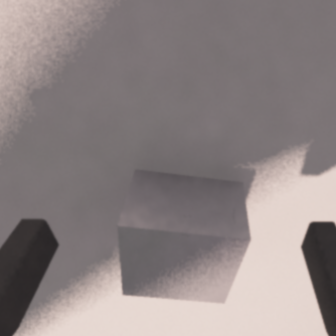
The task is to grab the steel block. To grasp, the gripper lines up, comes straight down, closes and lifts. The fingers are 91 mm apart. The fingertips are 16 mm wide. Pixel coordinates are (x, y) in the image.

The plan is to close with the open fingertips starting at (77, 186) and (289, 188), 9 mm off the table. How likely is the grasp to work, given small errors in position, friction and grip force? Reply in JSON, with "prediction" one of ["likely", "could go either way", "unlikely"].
{"prediction": "could go either way"}
